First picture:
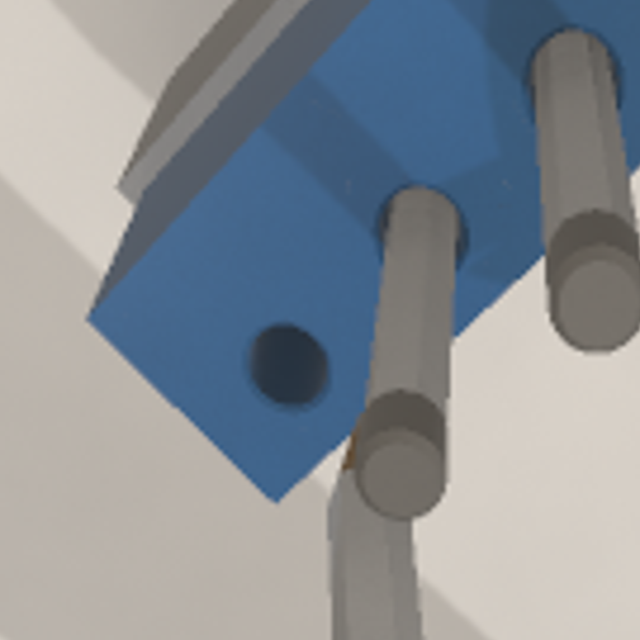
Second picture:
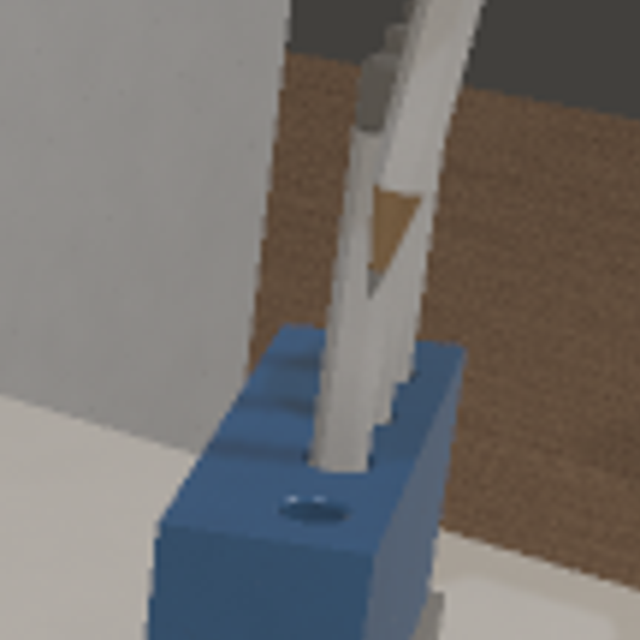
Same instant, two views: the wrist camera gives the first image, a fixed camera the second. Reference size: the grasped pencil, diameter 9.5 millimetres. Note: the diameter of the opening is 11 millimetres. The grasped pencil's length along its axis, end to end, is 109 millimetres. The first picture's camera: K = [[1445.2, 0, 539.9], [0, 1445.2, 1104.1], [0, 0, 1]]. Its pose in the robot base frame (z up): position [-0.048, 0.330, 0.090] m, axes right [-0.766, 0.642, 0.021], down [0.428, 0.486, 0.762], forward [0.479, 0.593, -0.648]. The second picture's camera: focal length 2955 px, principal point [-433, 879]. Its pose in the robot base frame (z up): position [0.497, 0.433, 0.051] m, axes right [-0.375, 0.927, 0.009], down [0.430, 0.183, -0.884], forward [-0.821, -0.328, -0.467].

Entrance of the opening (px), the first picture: [287, 368]
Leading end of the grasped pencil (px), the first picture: [361, 417]
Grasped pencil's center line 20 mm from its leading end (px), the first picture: [368, 510]
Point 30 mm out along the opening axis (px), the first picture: [265, 471]
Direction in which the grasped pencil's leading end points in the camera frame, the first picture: [-0.11, -0.81, 0.58]
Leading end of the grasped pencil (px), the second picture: [370, 296]
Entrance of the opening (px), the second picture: [313, 509]
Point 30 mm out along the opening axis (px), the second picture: [337, 328]
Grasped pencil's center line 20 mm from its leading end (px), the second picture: [403, 174]
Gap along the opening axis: 0.0314 m
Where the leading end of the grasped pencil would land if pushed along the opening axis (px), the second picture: [344, 483]
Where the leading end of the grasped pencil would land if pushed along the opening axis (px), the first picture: [375, 312]

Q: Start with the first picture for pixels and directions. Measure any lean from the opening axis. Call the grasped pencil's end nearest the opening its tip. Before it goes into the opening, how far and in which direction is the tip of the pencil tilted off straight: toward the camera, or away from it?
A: 3° toward the camera

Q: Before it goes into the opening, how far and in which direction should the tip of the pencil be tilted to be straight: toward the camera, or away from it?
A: 3° away from the camera

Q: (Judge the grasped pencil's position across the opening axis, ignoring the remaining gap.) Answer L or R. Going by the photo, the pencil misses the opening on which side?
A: R

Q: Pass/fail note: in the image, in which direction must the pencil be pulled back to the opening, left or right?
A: Left

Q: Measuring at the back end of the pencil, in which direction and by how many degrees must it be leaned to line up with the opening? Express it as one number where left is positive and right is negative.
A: +6°

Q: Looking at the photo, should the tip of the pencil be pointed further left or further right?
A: It should be pointed further right.

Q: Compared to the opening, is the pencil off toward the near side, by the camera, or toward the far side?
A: Toward the near side, 10.6 mm.

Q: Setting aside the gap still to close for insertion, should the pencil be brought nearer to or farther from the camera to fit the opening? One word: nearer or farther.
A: farther
